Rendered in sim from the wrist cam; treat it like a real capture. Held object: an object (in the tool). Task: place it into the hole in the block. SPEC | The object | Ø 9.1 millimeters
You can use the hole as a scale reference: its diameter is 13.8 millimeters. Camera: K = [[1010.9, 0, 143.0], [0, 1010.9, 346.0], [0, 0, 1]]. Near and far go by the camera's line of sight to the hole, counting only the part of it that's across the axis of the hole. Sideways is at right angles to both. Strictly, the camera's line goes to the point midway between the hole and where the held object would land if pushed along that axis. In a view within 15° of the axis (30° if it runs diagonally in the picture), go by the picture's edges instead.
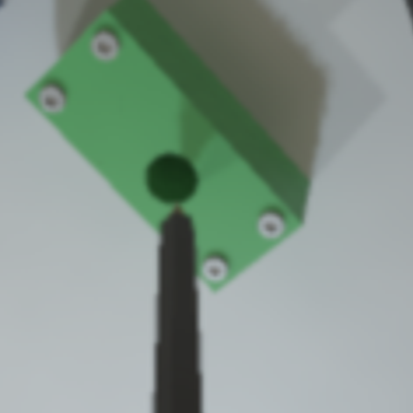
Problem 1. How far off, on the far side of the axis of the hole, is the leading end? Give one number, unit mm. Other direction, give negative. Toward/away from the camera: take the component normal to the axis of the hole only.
+3.6

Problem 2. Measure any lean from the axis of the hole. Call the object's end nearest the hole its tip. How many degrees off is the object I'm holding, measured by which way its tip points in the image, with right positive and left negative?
-10°

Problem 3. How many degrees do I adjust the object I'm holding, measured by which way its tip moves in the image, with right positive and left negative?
10°

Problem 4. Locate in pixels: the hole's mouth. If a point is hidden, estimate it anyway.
(171, 179)

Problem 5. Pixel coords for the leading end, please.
(177, 205)

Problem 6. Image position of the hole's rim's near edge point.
(182, 155)

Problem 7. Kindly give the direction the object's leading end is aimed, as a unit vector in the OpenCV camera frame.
[0.03, -0.51, 0.86]

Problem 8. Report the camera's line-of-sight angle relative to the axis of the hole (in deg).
23°

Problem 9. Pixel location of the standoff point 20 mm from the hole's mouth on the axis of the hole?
(155, 210)

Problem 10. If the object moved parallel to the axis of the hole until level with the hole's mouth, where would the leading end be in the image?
(180, 199)
